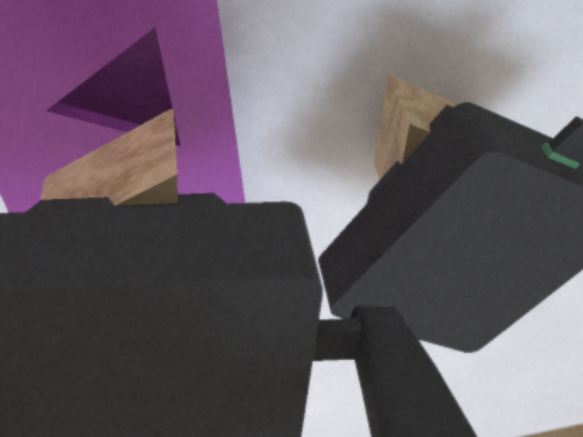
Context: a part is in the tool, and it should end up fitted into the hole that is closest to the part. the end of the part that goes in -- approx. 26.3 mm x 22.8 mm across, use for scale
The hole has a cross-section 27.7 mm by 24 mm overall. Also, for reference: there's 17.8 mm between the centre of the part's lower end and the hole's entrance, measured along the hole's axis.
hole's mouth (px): (127, 97)
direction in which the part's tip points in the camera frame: [-0.04, -0.64, 0.76]
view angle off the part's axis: 37 deg
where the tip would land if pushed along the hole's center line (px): (131, 109)
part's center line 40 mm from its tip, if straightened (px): (132, 366)
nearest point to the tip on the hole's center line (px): (127, 159)

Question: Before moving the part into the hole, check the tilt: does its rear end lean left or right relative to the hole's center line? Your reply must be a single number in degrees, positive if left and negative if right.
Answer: +1

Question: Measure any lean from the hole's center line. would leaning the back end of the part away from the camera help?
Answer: yes

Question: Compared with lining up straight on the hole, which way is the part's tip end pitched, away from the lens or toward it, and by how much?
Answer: Away from the lens, 4°

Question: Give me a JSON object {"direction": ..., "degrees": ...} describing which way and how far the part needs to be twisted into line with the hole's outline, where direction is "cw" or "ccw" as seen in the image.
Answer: {"direction": "ccw", "degrees": 8}

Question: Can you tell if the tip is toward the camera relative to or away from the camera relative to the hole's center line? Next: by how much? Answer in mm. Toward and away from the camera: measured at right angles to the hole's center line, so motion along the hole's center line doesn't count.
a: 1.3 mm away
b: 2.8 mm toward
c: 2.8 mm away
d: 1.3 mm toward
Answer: c

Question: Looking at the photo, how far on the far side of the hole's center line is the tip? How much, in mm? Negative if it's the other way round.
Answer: +2.8
